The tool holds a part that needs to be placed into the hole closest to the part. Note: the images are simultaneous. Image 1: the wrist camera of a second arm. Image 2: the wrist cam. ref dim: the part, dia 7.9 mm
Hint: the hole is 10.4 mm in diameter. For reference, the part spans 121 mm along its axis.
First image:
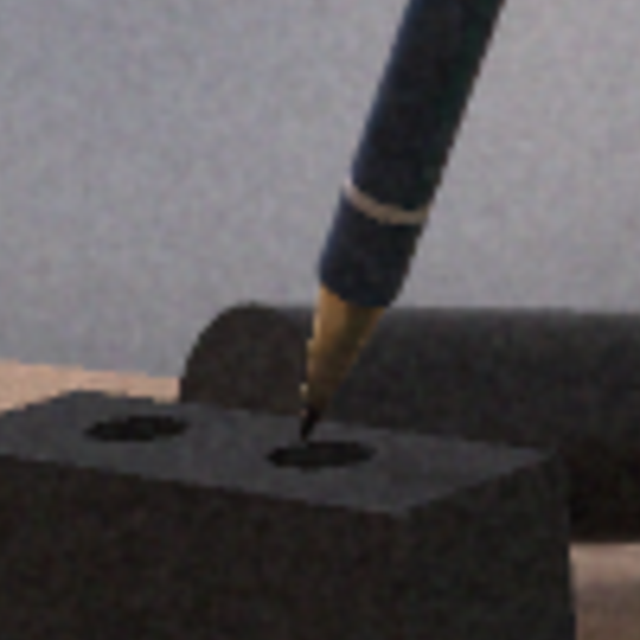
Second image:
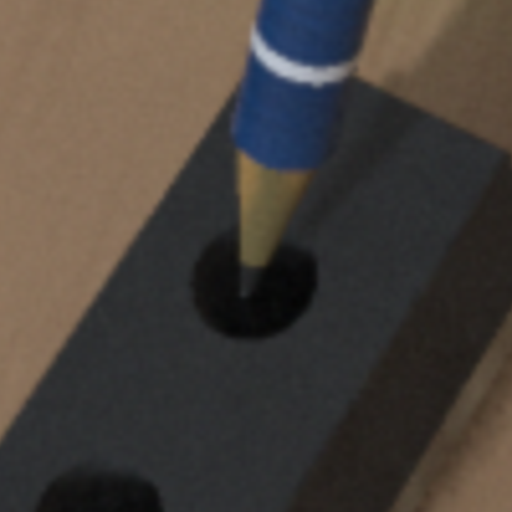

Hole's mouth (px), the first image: [321, 455]
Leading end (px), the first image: [303, 438]
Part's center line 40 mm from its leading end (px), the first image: [427, 82]
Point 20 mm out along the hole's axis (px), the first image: [307, 237]
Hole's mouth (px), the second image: [254, 280]
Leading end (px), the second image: [245, 294]
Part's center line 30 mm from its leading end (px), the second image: [312, 21]
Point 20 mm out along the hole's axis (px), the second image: [189, 191]
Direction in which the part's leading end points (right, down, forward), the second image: [-0.32, 0.69, 0.65]
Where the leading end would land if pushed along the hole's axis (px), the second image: [249, 300]
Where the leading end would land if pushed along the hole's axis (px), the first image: [304, 454]
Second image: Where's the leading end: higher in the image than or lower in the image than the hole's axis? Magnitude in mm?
Lower, 1.7 mm
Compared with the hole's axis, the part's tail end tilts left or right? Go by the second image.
Right
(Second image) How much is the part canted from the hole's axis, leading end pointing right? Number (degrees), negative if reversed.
-19
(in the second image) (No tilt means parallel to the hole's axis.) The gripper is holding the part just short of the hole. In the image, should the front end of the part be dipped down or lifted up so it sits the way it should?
up
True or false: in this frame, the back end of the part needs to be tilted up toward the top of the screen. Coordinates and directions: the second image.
False
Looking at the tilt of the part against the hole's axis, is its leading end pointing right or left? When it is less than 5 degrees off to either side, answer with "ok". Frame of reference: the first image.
Left
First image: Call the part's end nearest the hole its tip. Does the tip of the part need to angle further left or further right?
Further right
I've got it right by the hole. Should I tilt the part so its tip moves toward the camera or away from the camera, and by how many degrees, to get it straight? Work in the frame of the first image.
Tip toward the camera, 26°
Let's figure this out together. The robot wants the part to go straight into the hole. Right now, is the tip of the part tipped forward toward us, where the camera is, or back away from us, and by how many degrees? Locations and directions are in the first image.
Back away from us, 26 degrees.
